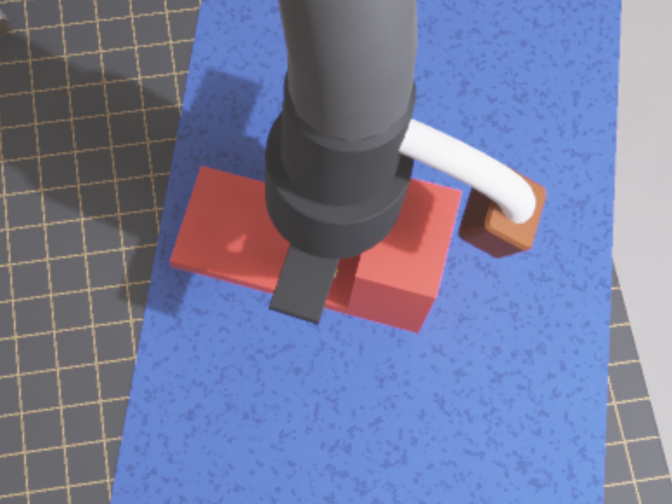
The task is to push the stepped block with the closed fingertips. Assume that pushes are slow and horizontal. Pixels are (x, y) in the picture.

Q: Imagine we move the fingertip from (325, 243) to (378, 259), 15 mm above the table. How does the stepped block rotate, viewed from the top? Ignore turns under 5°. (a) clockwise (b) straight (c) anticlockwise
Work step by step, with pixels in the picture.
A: In the picture, it goes mostly right.
The center of mass is at (366, 250). Projected to the push's height, it's at (364, 256).
The push's line passes through the center of mass.
Pushing right, through the center of mass, slides it with almost no turn.
Answer: b
